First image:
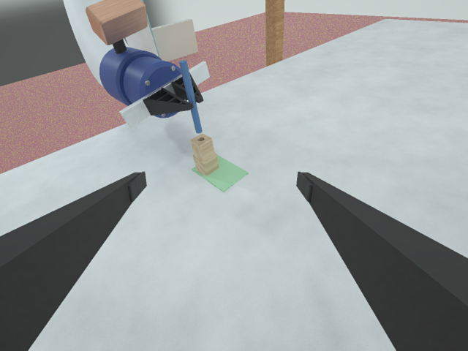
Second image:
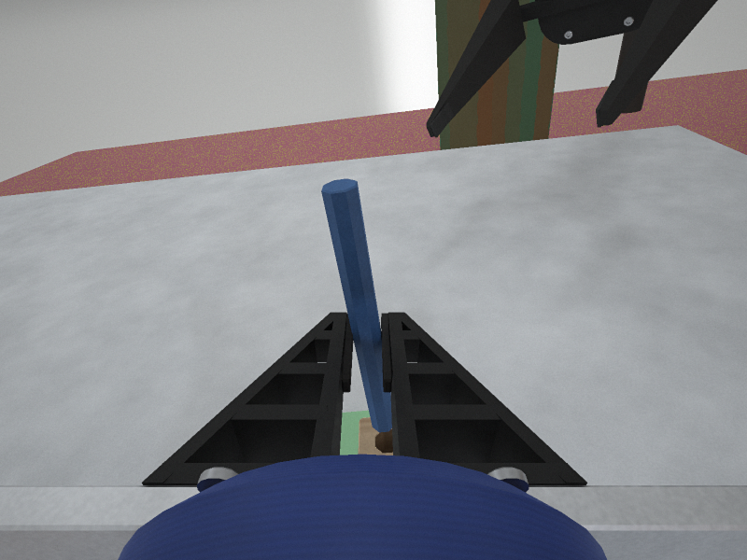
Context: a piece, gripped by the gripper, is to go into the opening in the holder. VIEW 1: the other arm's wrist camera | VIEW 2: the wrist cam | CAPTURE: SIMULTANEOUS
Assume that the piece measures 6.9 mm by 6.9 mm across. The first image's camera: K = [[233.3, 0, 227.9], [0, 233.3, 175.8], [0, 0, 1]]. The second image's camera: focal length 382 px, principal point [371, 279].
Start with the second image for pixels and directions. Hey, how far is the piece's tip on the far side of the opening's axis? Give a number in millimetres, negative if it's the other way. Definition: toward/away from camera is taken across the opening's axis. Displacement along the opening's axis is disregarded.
-0.1
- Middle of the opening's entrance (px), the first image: [200, 139]
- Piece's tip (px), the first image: [199, 131]
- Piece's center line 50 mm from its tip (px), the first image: [189, 88]
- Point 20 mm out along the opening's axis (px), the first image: [197, 123]
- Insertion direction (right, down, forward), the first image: [0.12, 0.74, 0.67]
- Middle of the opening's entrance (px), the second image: [387, 440]
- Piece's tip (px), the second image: [383, 422]
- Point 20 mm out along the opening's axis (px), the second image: [379, 399]
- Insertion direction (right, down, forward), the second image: [0.14, 0.82, 0.55]
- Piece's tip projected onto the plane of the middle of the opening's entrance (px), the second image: [387, 440]
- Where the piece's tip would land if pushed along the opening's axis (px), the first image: [200, 139]

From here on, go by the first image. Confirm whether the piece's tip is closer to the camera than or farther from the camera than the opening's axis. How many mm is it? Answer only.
Farther, 0.2 mm
